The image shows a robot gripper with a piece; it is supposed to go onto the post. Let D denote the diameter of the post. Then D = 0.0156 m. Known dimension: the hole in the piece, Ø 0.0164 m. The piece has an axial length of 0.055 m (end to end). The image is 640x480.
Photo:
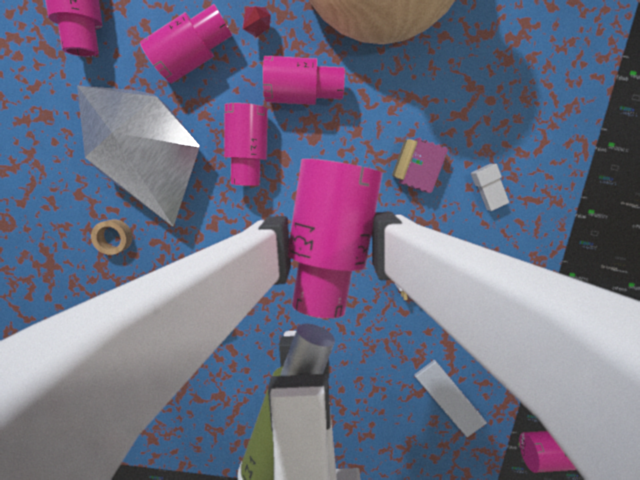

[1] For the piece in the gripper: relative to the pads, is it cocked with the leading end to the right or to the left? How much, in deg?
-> Left, 12°
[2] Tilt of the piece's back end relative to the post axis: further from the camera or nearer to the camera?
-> Further
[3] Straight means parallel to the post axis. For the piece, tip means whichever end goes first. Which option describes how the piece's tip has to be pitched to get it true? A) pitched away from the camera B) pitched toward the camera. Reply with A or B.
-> A
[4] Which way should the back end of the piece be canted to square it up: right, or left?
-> It should be canted right.
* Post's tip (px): (316, 334)
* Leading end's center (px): (318, 308)
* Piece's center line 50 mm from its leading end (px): (339, 178)
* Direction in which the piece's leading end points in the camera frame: [-0.16, 0.98, 0.11]
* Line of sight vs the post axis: 63°
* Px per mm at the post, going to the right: 2.6
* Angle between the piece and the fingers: 97°
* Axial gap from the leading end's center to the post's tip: 10.0 mm
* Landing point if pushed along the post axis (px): (310, 331)
